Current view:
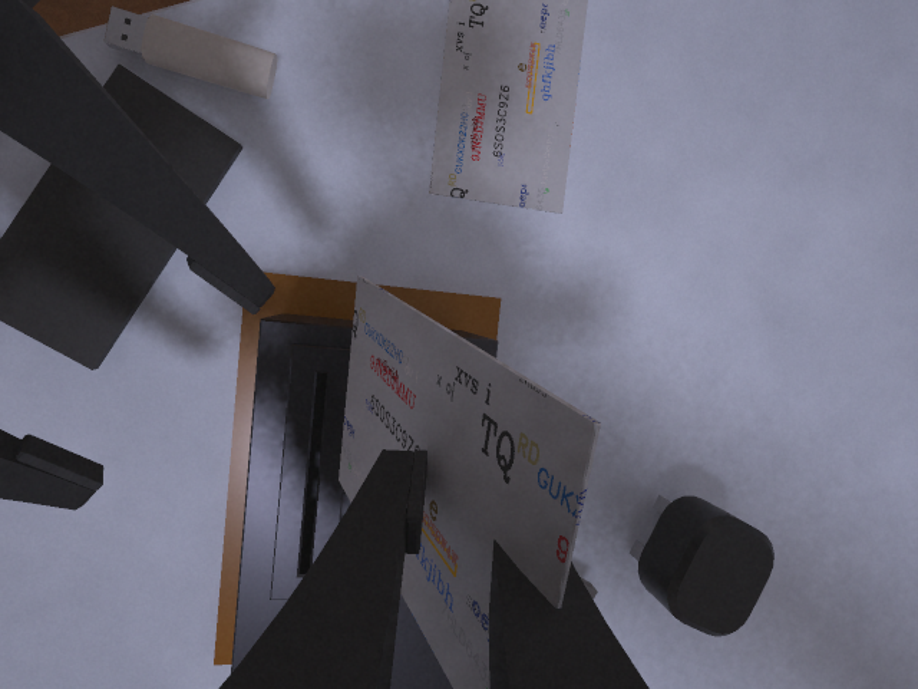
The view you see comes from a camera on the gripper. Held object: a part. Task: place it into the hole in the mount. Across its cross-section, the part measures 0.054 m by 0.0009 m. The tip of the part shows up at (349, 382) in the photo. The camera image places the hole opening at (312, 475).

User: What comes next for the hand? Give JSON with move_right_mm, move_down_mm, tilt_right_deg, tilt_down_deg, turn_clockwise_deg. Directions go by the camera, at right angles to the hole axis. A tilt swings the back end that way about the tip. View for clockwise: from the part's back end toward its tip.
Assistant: {"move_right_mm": -10.0, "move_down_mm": 26.9, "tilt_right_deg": -16, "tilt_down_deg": -13, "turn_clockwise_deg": 2}
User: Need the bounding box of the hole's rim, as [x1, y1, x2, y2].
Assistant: [298, 373, 327, 575]
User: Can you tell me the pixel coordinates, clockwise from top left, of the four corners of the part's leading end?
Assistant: (356, 280), (360, 281), (342, 474), (338, 474)
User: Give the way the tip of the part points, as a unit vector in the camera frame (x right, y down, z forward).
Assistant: [-0.46, -0.29, 0.84]
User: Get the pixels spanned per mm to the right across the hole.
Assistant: 3.8
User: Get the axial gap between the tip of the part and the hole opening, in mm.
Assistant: 12.4 mm
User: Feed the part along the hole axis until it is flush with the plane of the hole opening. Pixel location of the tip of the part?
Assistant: (349, 375)
